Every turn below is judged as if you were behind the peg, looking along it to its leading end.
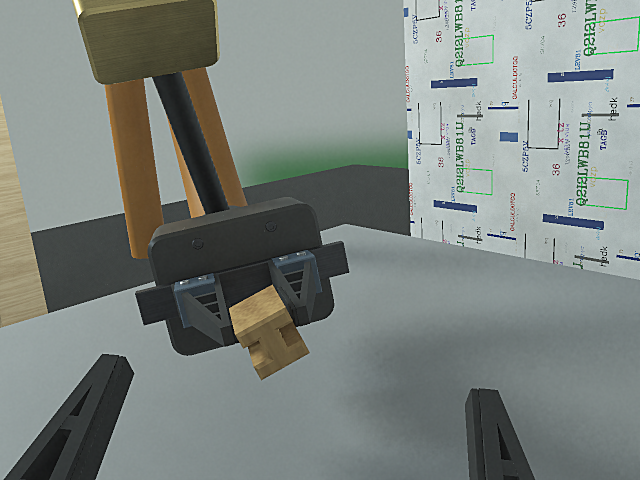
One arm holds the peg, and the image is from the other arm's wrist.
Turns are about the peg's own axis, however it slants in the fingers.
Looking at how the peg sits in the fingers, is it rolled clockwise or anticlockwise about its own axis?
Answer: clockwise
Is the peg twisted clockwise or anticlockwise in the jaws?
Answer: clockwise
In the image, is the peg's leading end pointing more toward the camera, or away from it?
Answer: toward
